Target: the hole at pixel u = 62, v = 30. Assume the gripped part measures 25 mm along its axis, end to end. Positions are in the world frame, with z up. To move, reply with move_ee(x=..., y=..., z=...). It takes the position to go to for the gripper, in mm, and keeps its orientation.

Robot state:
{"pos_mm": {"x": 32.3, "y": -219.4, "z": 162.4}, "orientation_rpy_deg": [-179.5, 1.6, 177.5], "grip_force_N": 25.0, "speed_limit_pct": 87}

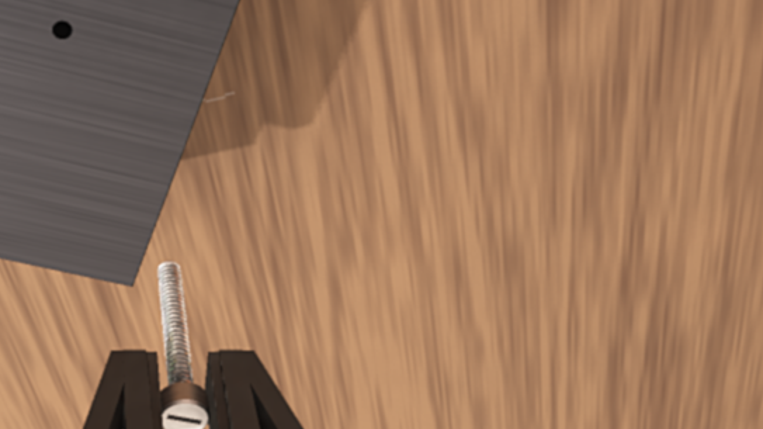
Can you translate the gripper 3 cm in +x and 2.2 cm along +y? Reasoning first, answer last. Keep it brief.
Now at {"x": 32.3, "y": -219.4, "z": 162.4}
Move by {"x": 30.0, "y": 22.0, "z": 0.0}
x: 32.3 + 30.0 = 62.3
y: -219.4 + 22.0 = -197.4
z: 162.4 + 0.0 = 162.4
Answer: move_ee(x=62.3, y=-197.4, z=162.4)
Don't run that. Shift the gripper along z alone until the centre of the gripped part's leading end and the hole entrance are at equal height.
move_ee(x=32.3, y=-219.4, z=94.9)
